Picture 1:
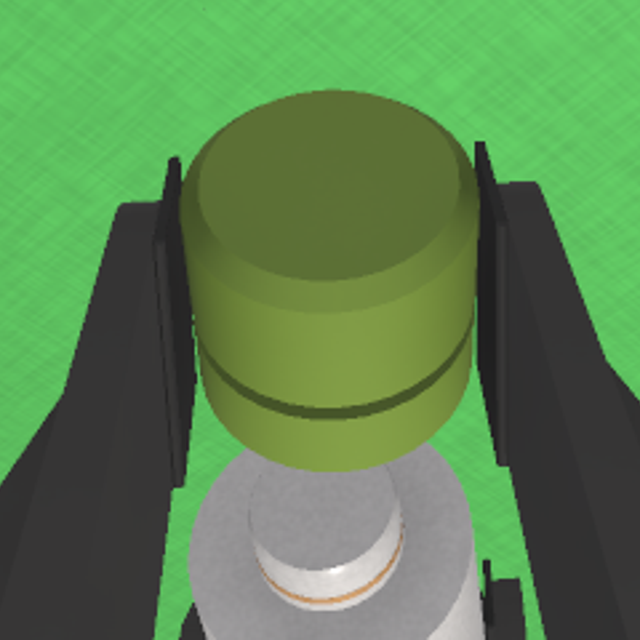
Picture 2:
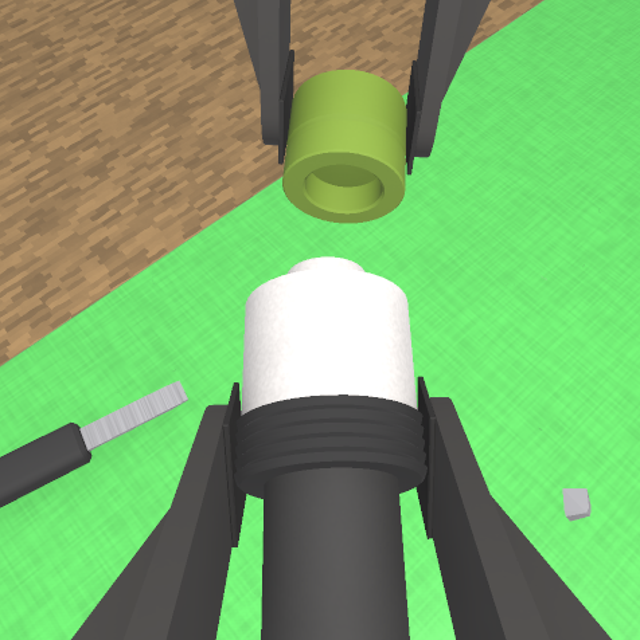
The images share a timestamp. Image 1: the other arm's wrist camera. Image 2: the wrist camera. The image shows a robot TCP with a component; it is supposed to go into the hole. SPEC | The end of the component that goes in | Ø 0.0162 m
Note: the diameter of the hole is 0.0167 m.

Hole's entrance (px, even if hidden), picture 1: (336, 352)
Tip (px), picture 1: (322, 500)
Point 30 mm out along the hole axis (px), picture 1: (343, 526)
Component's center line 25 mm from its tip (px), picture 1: (348, 624)
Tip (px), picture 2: (326, 276)
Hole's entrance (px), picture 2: (343, 190)
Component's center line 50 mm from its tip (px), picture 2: (333, 545)
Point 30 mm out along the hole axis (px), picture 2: (334, 315)
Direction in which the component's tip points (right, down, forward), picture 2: [-0.04, -0.87, 0.49]
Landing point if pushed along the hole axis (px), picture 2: (333, 185)
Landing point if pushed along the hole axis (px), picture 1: (314, 366)
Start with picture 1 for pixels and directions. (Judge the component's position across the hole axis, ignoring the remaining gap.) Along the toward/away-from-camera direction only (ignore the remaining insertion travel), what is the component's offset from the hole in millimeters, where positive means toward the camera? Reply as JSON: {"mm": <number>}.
{"mm": 1.5}
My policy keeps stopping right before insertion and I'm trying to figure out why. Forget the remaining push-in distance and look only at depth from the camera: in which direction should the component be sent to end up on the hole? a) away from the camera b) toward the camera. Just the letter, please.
a
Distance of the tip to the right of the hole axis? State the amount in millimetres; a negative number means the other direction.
-2.2
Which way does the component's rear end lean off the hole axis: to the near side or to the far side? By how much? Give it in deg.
0 degrees
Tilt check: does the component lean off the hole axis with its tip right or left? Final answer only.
Left
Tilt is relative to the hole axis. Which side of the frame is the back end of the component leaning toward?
Right
